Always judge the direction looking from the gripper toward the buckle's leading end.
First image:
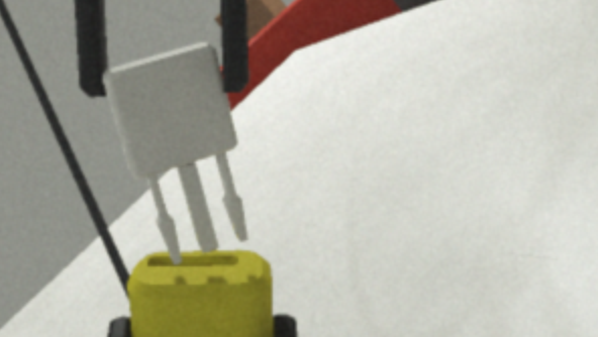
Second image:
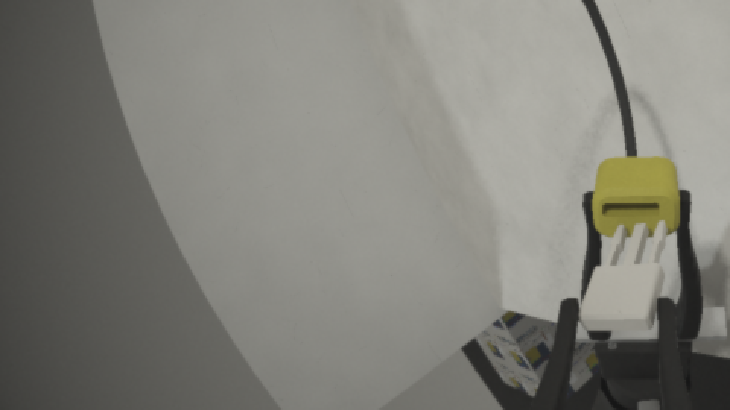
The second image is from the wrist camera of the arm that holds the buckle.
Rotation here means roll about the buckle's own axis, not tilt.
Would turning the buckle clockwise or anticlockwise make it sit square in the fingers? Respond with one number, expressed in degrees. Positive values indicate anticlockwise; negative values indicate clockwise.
-16
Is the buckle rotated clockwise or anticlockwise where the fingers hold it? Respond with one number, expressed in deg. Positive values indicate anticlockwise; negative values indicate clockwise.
16
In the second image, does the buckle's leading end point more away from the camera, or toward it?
Away
